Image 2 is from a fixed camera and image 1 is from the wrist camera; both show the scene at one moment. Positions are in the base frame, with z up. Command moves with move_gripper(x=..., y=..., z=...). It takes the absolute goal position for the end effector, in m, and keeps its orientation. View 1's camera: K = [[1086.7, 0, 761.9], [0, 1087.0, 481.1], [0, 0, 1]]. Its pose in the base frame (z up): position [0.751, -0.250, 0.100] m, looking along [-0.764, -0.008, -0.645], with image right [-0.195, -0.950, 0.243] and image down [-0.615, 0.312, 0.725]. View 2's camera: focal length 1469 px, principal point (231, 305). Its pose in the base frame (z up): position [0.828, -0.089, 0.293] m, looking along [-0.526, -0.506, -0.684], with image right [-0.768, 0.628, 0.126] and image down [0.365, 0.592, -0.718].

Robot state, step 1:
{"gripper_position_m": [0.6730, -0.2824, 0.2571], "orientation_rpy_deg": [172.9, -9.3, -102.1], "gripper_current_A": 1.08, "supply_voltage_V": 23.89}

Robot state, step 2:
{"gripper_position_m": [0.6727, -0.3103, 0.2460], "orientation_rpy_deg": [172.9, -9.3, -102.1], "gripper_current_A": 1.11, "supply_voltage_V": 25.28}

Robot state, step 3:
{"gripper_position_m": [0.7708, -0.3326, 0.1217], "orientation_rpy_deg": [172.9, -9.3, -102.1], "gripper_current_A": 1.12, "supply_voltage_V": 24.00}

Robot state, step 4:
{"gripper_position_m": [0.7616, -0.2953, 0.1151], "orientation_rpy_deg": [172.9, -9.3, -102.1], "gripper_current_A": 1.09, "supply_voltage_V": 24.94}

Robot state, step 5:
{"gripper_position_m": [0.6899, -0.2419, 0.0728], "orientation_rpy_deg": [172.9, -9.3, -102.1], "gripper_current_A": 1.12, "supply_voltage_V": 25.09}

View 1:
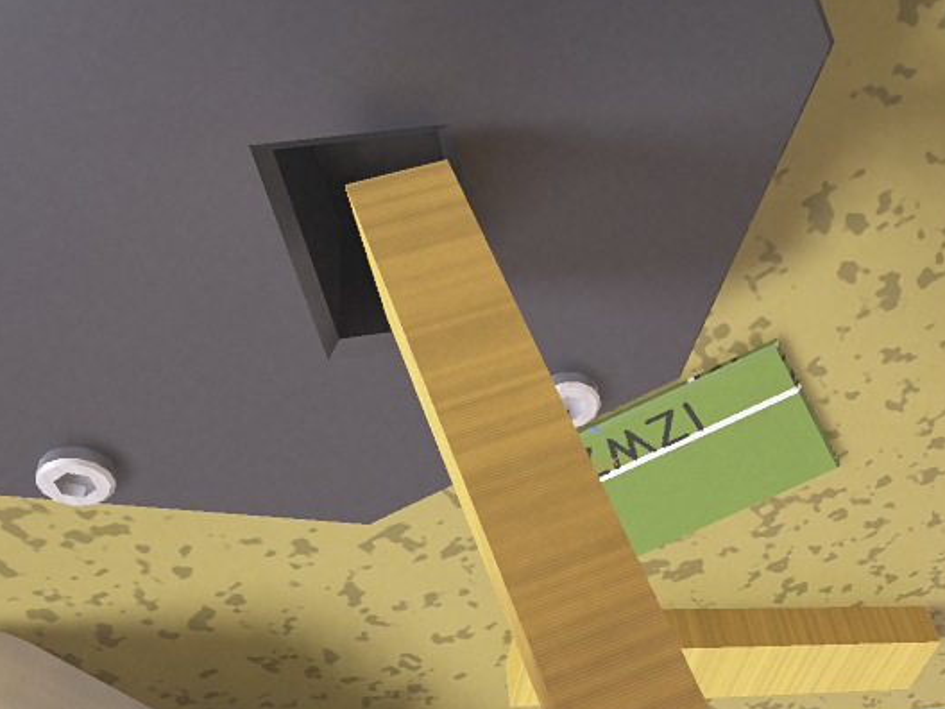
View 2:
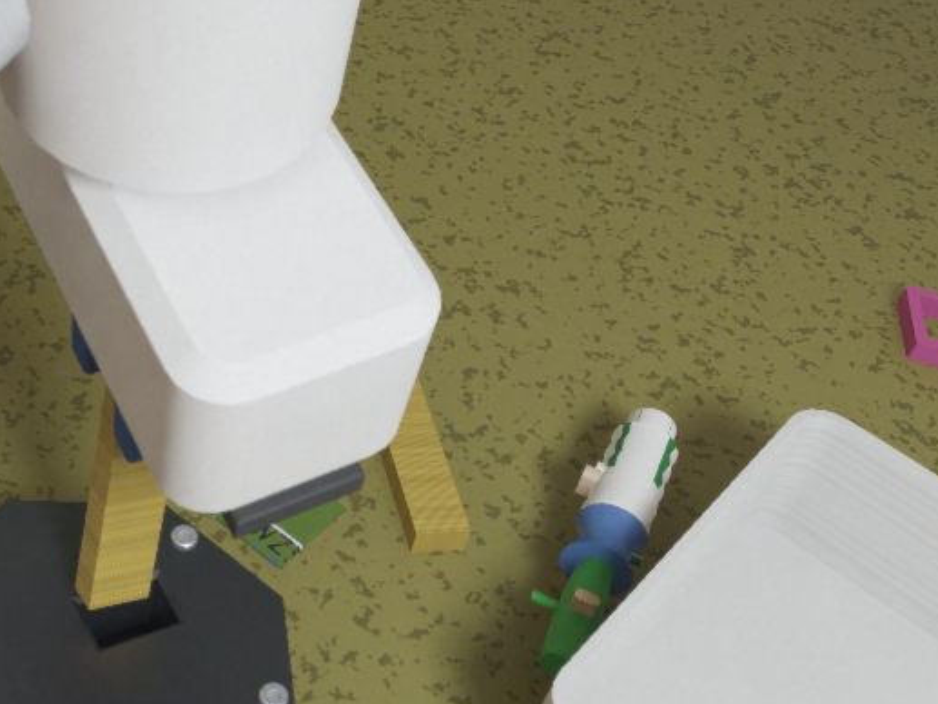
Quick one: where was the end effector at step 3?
[0.7708, -0.3326, 0.1217]
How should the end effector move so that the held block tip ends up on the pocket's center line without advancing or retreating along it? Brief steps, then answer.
Now at [0.6899, -0.2419, 0.0728]
Move by [-0.0026, 0.0037, 0.0000]
x: 0.6899 - 0.0026 = 0.6873
y: -0.2419 + 0.0037 = -0.2382
z: 0.0728 + 0.0000 = 0.0728
Final answer: move_gripper(x=0.6873, y=-0.2382, z=0.0728)
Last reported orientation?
[172.9, -9.3, -102.1]
